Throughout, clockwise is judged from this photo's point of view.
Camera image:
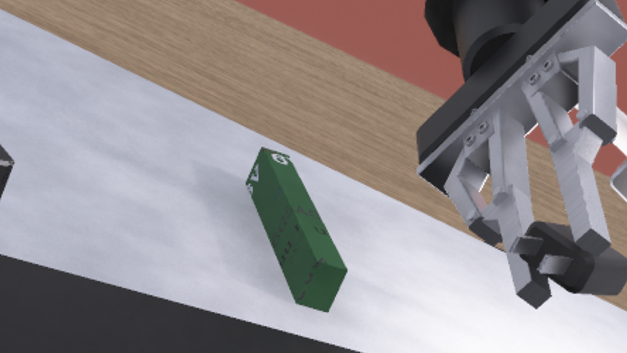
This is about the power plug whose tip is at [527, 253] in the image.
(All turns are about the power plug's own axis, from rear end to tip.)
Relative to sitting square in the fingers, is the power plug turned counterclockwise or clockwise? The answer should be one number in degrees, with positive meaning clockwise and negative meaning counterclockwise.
-20
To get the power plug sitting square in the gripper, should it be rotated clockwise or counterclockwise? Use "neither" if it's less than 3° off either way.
clockwise
